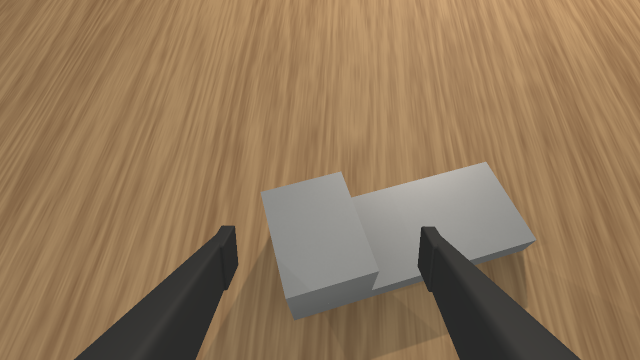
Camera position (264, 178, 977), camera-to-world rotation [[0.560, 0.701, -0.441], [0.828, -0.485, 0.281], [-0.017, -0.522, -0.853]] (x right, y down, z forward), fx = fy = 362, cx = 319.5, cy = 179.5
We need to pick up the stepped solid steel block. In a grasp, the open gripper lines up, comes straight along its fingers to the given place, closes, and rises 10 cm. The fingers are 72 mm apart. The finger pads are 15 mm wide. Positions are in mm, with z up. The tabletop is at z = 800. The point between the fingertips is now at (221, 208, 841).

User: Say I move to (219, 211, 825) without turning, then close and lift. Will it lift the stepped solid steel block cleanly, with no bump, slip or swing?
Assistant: No

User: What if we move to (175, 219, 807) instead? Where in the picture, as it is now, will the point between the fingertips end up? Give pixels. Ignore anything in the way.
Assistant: (296, 192)

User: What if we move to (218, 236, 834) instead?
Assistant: (376, 212)
